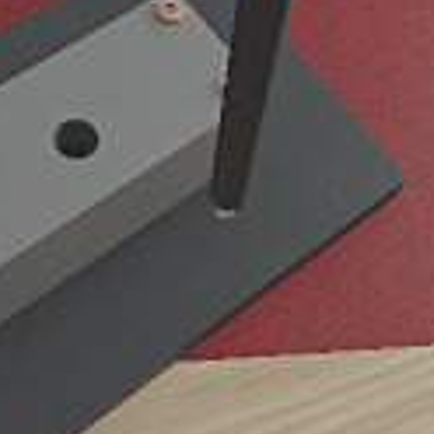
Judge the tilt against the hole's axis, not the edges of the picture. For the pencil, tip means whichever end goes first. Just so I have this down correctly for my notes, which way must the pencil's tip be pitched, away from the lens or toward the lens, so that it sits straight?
Away
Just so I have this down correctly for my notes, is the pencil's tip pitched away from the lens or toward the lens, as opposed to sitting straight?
Toward
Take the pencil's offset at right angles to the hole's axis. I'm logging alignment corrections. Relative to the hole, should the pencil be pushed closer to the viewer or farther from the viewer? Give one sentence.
It should be pushed farther from the viewer.
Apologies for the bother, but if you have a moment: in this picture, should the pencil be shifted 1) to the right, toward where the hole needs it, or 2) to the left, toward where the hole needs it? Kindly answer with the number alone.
2
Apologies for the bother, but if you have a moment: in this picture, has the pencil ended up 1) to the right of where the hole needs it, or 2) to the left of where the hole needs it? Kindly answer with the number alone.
1
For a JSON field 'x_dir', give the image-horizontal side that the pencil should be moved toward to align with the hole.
left
